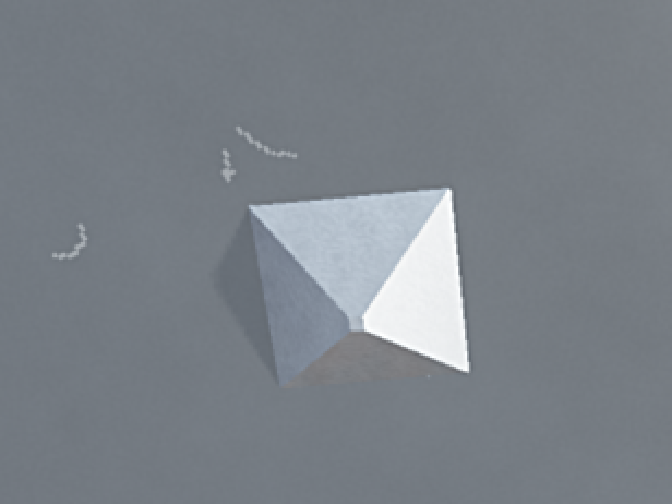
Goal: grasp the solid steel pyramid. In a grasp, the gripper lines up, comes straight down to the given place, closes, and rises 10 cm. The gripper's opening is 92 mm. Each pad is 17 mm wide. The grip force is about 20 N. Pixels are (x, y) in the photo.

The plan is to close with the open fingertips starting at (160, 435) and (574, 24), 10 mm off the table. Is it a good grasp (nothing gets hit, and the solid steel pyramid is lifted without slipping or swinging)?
No.
